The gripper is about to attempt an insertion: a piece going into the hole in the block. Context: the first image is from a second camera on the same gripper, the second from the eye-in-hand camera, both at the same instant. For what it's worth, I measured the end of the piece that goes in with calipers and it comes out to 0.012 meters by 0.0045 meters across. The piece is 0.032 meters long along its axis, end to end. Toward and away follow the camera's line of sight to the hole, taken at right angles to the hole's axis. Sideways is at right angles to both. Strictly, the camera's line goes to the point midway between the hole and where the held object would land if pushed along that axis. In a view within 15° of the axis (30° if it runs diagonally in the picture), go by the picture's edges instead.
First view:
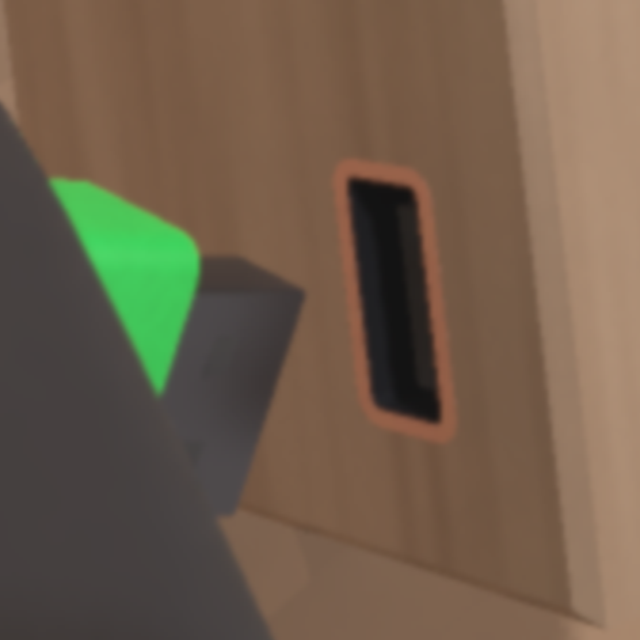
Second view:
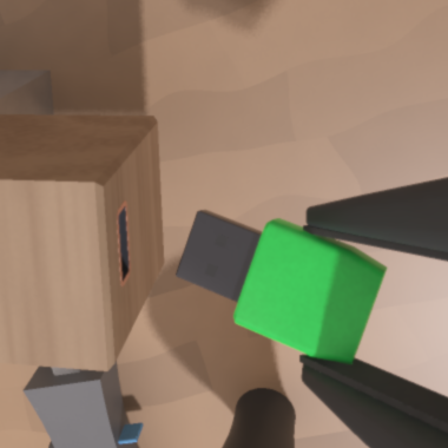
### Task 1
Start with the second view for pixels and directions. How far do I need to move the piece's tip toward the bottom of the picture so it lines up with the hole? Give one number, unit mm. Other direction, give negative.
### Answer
0.8
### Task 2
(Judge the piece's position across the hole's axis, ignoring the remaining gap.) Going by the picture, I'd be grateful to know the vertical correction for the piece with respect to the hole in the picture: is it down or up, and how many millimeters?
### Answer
Down, 0.8 mm
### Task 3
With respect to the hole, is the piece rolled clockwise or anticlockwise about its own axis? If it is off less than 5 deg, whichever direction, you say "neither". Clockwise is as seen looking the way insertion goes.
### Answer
clockwise
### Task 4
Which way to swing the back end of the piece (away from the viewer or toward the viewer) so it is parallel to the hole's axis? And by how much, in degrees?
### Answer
5 deg away
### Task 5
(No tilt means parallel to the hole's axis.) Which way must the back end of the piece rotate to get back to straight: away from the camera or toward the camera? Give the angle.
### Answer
Away from the camera, 5°
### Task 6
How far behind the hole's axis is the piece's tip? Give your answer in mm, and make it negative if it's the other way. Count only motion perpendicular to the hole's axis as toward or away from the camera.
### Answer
-1.5
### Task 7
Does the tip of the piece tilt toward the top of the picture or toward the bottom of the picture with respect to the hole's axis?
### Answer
up
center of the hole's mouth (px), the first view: (394, 299)
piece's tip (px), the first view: (238, 385)
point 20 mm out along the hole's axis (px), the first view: (96, 395)
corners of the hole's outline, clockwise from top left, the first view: (345, 174), (417, 185), (444, 427), (372, 408)
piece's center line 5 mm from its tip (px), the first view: (176, 387)
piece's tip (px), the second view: (189, 242)
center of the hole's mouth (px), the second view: (123, 243)
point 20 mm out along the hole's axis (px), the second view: (236, 248)
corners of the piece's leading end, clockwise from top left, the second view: (197, 209), (204, 208), (182, 273), (174, 276)
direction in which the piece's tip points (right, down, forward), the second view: [-0.89, -0.32, 0.32]
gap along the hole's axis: 12.1 mm
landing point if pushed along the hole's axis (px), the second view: (121, 239)
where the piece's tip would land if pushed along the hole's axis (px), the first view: (412, 326)
